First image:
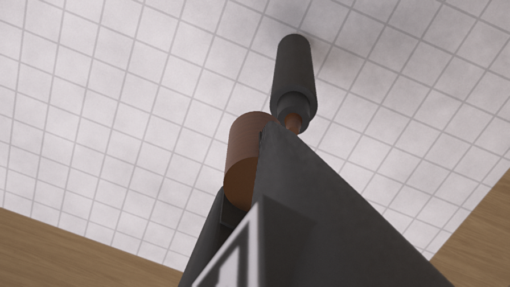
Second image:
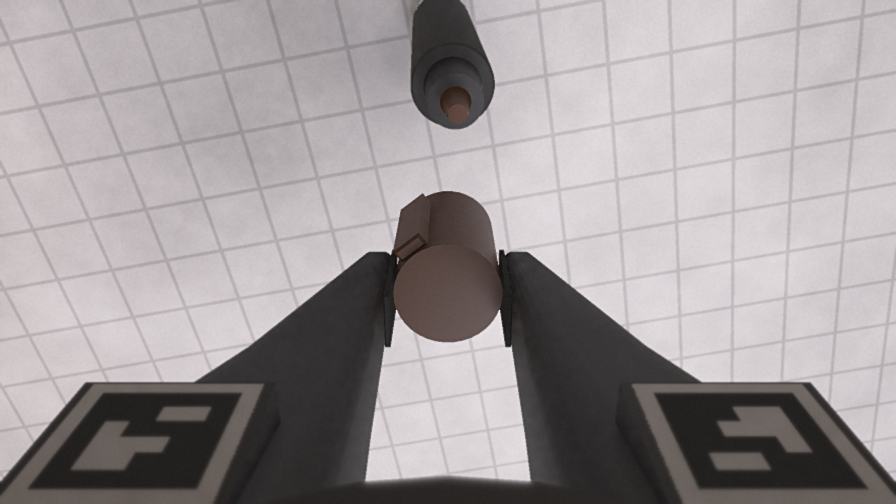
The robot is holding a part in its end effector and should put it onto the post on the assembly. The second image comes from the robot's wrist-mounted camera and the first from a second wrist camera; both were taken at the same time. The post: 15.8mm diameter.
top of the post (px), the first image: (293, 131)
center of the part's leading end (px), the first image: (256, 135)
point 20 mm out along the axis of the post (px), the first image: (293, 156)
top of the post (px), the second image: (457, 114)
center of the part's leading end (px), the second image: (447, 233)
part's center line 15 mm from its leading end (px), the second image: (447, 260)
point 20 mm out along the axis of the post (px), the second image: (462, 140)
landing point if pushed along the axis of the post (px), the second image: (443, 183)
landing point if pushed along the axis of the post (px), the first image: (262, 103)
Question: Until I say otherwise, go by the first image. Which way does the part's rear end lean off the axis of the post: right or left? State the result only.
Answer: right
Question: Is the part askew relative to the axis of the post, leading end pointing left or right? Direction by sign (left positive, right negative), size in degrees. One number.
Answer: 5
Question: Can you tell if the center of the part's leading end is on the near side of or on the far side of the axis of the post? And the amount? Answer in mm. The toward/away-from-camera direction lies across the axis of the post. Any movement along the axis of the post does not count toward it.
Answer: 11.5 mm to the near side
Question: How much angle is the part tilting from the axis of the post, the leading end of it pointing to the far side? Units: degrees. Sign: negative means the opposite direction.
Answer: 0
